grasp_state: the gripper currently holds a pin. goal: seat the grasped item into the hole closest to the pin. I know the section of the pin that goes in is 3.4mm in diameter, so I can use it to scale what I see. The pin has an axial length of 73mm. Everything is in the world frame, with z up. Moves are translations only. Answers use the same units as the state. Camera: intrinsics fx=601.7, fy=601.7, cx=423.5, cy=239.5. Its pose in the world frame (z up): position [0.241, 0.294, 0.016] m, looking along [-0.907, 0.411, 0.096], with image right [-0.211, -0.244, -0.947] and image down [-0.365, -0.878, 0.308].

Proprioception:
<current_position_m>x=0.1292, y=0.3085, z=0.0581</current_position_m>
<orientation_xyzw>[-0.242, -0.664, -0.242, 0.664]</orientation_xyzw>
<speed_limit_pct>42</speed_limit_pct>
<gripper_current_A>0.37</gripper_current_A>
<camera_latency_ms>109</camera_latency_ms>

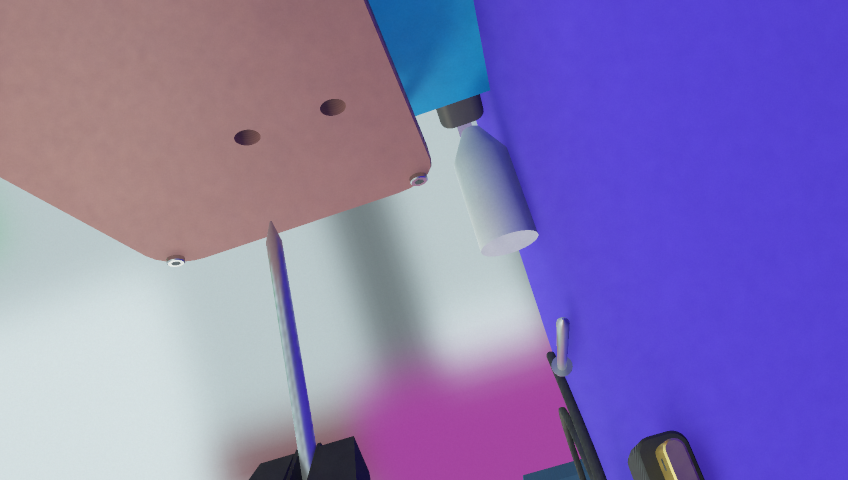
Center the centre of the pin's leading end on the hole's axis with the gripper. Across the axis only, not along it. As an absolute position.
x=0.1293, y=0.3085, z=0.0604
